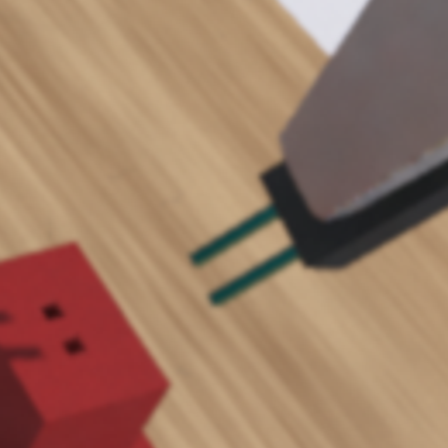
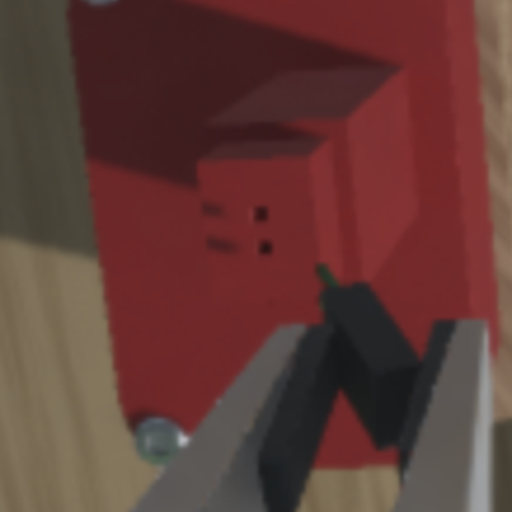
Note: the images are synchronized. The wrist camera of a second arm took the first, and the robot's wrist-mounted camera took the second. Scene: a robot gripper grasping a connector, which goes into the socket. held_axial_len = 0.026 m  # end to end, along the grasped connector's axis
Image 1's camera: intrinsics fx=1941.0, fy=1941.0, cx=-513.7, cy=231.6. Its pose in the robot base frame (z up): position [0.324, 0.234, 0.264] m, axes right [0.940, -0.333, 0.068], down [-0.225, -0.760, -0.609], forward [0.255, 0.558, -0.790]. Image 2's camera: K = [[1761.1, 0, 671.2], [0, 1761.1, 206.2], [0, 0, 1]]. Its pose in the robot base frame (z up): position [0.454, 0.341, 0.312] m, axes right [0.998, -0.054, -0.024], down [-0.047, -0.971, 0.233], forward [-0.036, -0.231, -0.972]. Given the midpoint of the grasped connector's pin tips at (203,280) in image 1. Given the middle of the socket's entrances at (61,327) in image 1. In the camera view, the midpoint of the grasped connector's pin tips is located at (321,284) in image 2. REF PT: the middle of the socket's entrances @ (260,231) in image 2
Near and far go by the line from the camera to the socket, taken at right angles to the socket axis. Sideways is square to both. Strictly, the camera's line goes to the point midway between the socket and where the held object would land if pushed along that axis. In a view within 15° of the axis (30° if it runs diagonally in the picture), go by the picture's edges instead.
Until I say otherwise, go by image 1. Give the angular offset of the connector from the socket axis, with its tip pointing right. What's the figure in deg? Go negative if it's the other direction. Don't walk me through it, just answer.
-24
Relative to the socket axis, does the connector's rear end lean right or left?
Right
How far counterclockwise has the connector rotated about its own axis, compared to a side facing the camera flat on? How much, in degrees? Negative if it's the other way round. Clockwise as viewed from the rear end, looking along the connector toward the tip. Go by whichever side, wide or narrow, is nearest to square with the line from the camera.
-19
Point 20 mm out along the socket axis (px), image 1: (145,169)
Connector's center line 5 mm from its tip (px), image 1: (256,249)
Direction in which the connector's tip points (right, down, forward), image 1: [-0.53, 0.49, 0.69]
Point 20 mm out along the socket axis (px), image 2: (205,285)
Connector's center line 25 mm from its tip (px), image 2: (396,401)
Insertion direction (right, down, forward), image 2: [0.02, -0.23, 0.97]
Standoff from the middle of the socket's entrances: 8.2 mm
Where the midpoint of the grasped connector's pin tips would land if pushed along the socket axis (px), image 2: (339,262)
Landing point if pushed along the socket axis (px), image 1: (167,340)
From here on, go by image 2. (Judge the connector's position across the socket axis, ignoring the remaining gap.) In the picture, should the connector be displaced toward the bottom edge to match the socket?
No
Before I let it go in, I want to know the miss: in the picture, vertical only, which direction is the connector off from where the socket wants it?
Down
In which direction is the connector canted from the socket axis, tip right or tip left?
Left
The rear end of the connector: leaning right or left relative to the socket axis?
Right
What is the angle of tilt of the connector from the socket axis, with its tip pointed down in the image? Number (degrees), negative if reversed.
-9
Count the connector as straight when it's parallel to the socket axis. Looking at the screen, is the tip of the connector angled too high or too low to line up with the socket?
Too high
